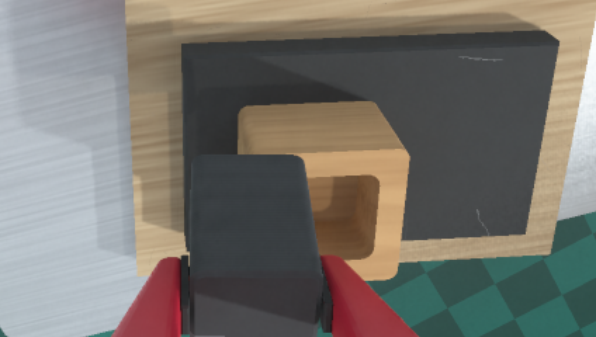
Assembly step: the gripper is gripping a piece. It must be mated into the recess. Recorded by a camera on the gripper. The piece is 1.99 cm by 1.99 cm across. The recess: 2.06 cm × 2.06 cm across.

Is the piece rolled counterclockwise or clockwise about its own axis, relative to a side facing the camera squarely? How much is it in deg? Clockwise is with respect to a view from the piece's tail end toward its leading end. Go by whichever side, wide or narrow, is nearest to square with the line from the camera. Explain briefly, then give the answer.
Across its leading end, its midline runs from [195, 194] to [297, 195]
Square to the camera, that would run from [195, 198] to [297, 192]
So it's rolled about 5° clockwise
Answer: 5° clockwise
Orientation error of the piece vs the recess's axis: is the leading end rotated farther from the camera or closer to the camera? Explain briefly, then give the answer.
If it were straight, the piece would be seen about 32° from end-on
It's seen about 41° from end-on
Its tail end leans 41 - 32 = 9° farther from the camera, so its leading end points closer to the camera
Answer: Closer
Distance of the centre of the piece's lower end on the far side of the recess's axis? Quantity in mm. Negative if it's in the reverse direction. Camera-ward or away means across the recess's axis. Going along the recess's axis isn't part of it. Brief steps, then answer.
Leading end at [246, 195], recess at [328, 220]
Gap along the axis ≈ 15.8 mm
Pushed straight in, it lands at [235, 154]
Its miss has a component of 91.4 px closer to the camera
Scale that way ≈ 4.23 px/mm
Offset = 91.4 / 4.23 = 21.6 mm
Answer: -21.6
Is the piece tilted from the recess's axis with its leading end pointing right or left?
Right
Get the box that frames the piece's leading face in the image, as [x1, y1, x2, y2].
[195, 155, 300, 232]
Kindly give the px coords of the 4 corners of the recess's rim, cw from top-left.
[280, 178], [381, 174], [373, 258], [277, 264]
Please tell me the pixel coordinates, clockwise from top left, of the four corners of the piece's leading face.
[195, 155], [300, 155], [293, 232], [195, 232]
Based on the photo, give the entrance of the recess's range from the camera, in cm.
18.1 cm
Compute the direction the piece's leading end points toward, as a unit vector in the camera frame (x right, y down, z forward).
[0.01, -0.57, 0.82]
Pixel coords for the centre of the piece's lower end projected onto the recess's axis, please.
[346, 264]
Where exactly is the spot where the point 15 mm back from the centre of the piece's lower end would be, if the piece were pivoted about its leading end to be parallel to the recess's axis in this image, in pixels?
[258, 241]
